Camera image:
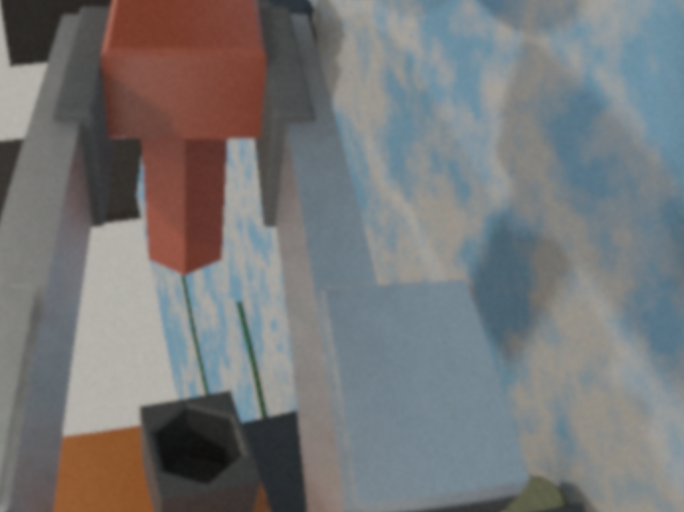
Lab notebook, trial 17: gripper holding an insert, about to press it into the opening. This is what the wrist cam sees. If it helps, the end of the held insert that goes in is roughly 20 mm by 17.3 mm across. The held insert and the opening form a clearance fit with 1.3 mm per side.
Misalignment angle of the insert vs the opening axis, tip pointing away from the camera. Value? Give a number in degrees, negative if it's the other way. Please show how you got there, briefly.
Tip at (185, 245)
50 mm back along its center line: (184, 72)
If it were straight, that would be at (190, 67)
The difference has a component of 4.8 px towards the camera
At about 2.7 px/mm, that's 4.8 / 2.7 = 1.8 mm
Its tail end leans asin(1.8 / 50) = 2° that way, so its tip points away from the camera
Answer: 2
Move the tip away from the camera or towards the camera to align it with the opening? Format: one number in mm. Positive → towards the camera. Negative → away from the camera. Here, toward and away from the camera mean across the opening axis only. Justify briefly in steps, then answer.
Tip at (185, 245), opening at (197, 443)
Gap along the axis ≈ 39.0 mm
Pushed straight in, it lands at (182, 341)
Its miss has a component of 100.7 px away from the camera
Scale that way ≈ 3.12 px/mm
Offset = 100.7 / 3.12 = 32.3 mm
Answer: 32.3
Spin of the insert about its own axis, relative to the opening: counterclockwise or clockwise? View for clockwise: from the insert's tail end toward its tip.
Clockwise
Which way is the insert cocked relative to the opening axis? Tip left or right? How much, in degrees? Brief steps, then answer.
Tip at (185, 245)
50 mm back along its center line: (184, 72)
If it were straight, that would be at (190, 67)
The difference has a component of 5.2 px left
At about 5.1 px/mm, that's 5.2 / 5.1 = 1.0 mm
Its tail end leans asin(1.0 / 50) = 1° that way, so its tip points right
Answer: Right, 1°
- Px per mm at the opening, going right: 4.0
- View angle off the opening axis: 28°
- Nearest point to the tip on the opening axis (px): (203, 356)
